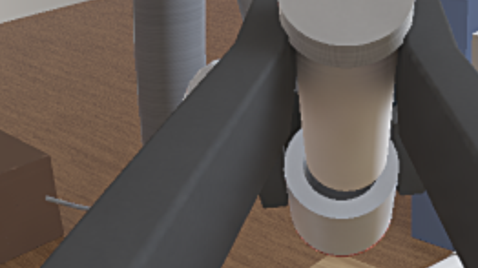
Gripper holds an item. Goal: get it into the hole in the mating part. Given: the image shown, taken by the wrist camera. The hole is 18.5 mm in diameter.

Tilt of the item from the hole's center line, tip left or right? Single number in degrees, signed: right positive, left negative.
1
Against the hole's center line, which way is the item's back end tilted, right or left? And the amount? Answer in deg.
Left, 1 degree
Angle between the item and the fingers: 63 degrees
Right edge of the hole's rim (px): (379, 165)
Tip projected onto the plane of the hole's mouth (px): (345, 183)
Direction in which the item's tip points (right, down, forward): [-0.07, 0.53, 0.84]
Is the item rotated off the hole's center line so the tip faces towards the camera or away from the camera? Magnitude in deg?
0 degrees
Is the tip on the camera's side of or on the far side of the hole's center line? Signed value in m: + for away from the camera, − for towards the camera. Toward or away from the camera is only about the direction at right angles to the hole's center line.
-0.005
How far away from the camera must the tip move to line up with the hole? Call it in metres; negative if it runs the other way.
0.005
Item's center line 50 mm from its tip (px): (346, 29)
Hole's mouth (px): (341, 164)
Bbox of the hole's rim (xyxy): [303, 130, 379, 200]
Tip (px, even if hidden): (346, 155)
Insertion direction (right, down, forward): [-0.08, 0.53, 0.84]
